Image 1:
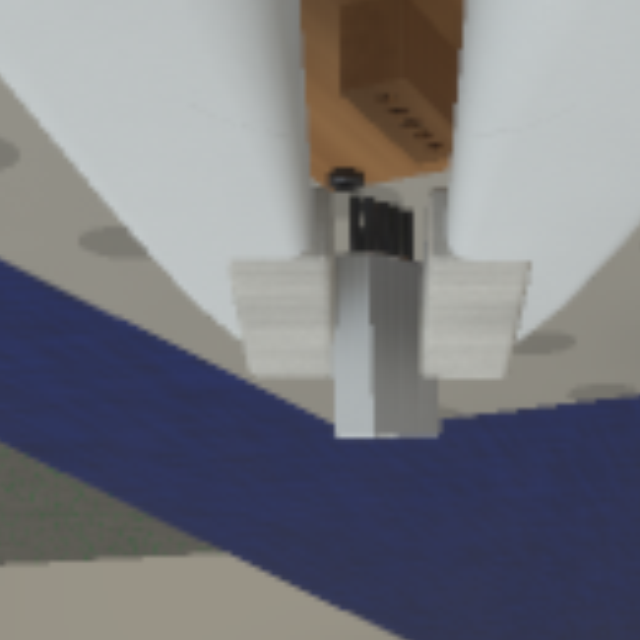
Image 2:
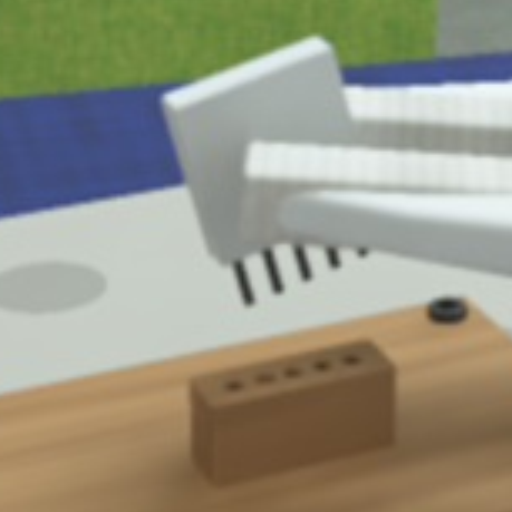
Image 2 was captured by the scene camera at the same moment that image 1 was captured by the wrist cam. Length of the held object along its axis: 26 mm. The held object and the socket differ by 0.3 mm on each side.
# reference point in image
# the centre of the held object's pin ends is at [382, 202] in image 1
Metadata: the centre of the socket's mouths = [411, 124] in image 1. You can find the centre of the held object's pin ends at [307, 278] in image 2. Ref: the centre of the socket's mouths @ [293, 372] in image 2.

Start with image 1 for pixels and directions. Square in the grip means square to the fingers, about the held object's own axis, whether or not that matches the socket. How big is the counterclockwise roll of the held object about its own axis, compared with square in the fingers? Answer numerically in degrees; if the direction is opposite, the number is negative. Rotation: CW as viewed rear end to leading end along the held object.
+24

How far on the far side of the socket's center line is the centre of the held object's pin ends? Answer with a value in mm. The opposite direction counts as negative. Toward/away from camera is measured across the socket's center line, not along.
-1.6

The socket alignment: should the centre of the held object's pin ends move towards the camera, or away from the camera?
Away

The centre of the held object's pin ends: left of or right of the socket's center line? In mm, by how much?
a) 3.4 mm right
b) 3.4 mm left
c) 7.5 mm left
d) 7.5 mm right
b

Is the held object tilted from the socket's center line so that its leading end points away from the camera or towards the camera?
Towards

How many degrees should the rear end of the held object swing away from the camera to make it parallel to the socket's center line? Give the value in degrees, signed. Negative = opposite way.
-14
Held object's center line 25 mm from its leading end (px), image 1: [389, 429]
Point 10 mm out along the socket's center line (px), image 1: [412, 208]
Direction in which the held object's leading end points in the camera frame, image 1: [-0.03, -1.00, -0.03]
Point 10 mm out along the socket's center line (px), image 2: [292, 291]
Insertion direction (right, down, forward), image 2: [-0.05, 0.94, 0.35]
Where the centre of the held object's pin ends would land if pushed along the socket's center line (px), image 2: [308, 357]
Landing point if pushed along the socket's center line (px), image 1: [381, 118]

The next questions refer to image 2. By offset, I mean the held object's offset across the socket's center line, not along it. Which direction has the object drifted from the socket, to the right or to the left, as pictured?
It has drifted to the right.

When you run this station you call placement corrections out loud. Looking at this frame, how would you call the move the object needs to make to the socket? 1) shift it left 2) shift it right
1
